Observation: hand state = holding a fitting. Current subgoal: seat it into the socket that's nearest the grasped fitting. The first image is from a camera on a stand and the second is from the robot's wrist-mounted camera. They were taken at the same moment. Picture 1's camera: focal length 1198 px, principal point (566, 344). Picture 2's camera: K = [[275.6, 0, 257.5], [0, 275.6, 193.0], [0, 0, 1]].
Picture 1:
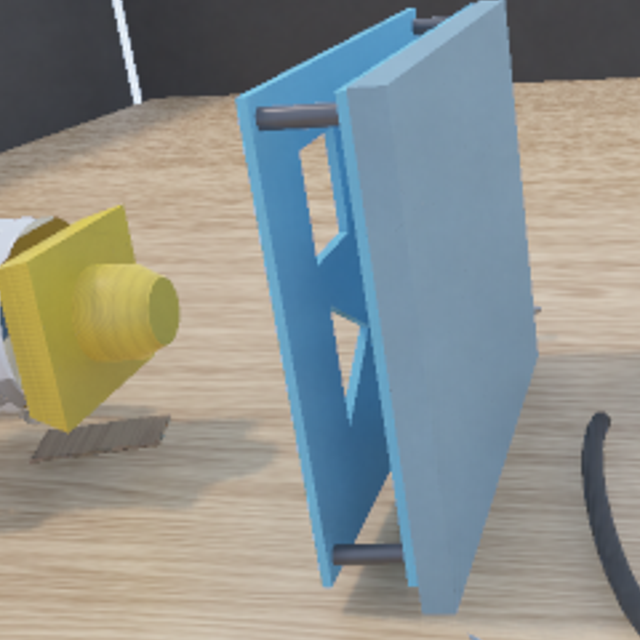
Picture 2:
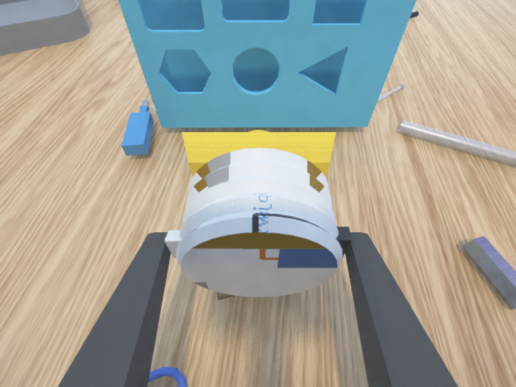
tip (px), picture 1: (164, 311)
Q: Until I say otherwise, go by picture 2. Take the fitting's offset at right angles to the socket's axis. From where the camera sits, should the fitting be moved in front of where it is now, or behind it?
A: in front
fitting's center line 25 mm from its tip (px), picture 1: (84, 313)
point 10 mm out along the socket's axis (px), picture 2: (256, 81)
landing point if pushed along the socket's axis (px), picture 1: (383, 301)
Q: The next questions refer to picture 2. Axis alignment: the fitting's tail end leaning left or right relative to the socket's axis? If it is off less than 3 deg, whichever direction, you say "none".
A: none
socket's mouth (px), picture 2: (255, 73)
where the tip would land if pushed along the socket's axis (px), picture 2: (257, 76)
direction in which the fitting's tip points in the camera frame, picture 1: [0.99, -0.02, -0.12]
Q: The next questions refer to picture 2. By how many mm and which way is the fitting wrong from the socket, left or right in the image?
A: 1.3 mm right
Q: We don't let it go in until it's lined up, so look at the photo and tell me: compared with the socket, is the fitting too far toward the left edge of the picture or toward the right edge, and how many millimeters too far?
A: Toward the right edge, 1.3 mm
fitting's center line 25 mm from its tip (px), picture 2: (258, 184)
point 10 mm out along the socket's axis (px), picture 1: (349, 294)
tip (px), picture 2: (258, 146)
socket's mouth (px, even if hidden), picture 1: (383, 293)
